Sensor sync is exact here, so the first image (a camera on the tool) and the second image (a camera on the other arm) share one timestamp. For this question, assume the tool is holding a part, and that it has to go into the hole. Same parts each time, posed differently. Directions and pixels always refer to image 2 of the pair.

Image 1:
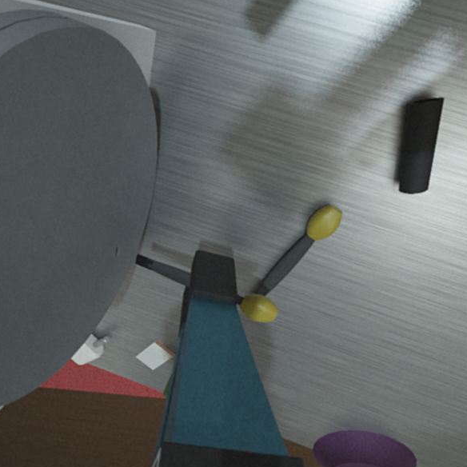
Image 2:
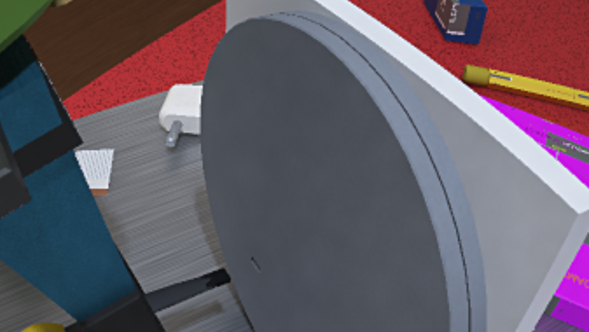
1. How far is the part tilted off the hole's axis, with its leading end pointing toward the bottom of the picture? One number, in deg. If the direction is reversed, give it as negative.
0
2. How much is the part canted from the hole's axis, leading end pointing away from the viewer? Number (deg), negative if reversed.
0
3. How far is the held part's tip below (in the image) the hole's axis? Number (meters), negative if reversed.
0.0000

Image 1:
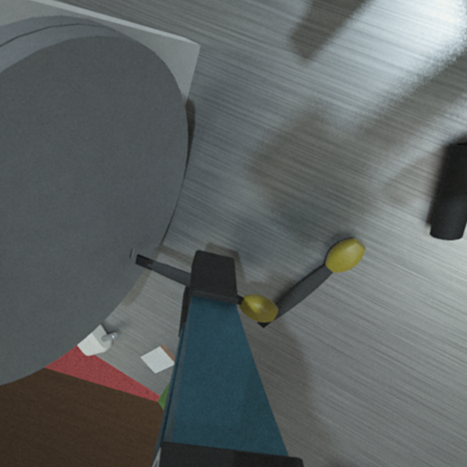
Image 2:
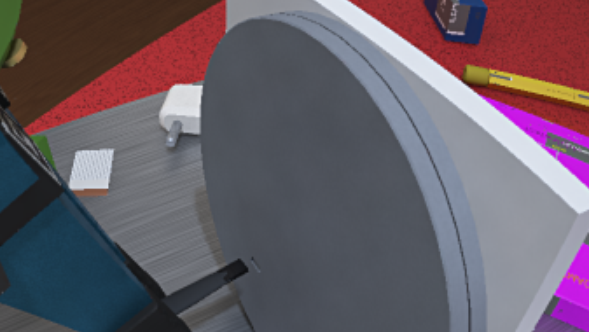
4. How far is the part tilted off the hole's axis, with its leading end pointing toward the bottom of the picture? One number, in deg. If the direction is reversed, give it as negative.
-9
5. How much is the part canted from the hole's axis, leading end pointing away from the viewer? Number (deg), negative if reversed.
-5
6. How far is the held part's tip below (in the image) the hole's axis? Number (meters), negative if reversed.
-0.0010

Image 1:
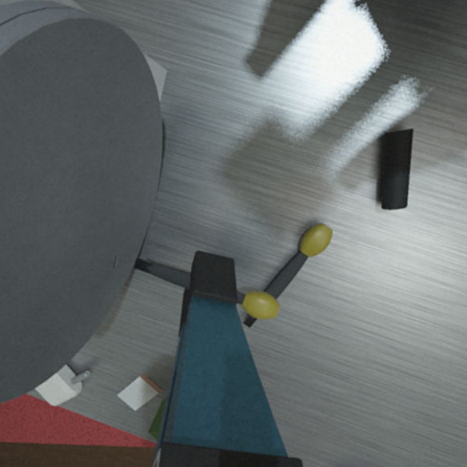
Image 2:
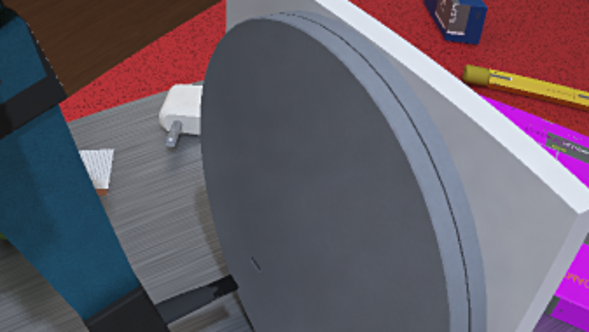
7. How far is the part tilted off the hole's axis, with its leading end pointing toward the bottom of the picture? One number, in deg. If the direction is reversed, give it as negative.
-4
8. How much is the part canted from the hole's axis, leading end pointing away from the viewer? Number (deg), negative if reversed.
-1
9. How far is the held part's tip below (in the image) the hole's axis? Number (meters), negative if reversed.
0.0026

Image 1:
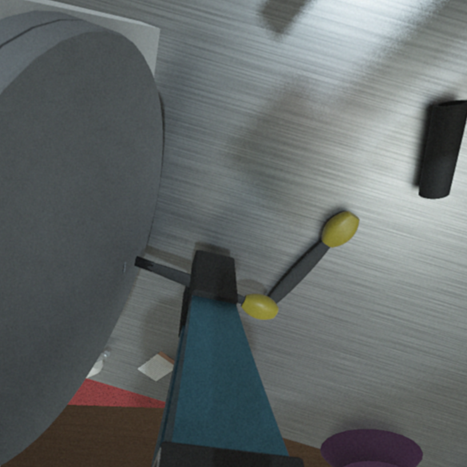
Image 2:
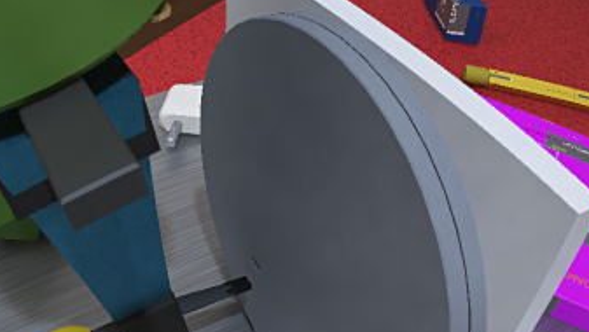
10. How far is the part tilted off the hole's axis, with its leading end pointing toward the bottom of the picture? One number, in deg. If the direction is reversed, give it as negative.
1
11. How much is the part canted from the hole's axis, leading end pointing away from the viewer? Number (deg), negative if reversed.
-4
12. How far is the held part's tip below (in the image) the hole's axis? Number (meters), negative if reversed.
0.0042

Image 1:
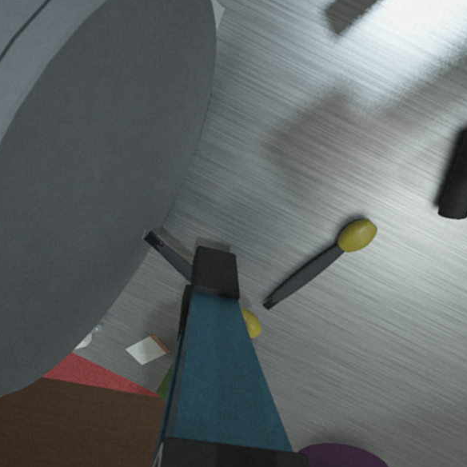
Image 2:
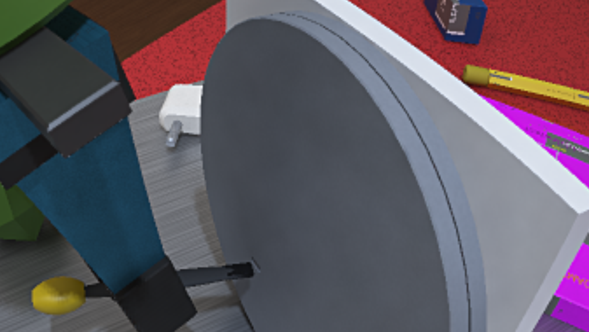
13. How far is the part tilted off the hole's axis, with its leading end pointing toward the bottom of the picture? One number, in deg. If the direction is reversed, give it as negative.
12
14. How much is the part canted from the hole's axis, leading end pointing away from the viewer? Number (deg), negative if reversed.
-10
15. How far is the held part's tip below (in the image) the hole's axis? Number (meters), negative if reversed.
0.0010
